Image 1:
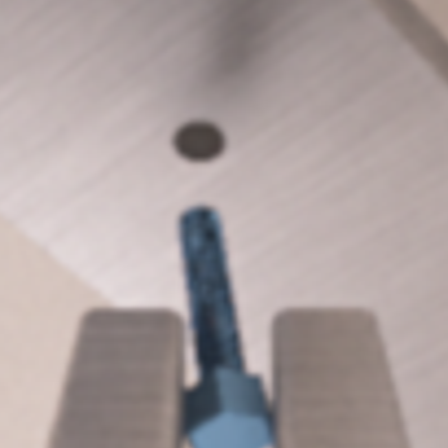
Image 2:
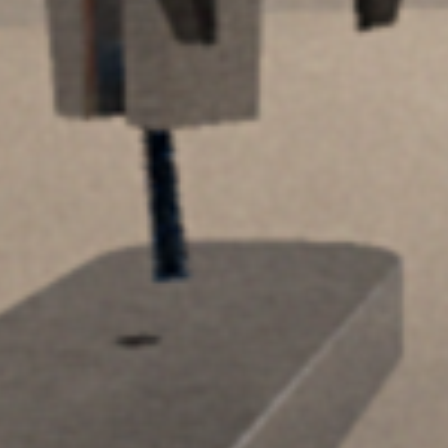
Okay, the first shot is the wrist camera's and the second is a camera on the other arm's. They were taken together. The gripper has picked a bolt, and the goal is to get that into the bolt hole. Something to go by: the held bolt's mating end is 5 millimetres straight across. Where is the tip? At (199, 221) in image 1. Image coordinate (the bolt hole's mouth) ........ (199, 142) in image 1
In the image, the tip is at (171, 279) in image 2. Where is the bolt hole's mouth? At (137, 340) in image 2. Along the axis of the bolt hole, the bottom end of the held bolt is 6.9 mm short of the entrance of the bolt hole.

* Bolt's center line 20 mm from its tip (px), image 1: (219, 359)
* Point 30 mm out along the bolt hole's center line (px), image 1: (194, 342)
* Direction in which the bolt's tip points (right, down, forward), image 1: [-0.11, -0.63, 0.77]
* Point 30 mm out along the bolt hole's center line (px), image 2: (126, 98)
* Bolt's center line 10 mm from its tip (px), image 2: (164, 199)
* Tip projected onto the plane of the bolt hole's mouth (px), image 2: (173, 333)
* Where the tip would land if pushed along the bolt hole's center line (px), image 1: (200, 179)
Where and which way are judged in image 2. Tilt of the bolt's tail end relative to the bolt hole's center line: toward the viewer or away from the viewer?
Away
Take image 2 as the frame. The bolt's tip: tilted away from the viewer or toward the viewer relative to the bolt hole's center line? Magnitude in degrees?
6° toward
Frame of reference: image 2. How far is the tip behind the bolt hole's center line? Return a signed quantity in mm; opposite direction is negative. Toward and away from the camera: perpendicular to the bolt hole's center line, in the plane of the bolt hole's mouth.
3
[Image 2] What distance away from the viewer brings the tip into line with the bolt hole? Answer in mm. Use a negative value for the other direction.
-3
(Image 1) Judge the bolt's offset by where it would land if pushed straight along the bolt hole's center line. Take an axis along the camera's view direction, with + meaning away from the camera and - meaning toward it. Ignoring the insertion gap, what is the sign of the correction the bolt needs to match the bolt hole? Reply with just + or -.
-
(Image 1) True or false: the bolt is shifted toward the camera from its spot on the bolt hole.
False
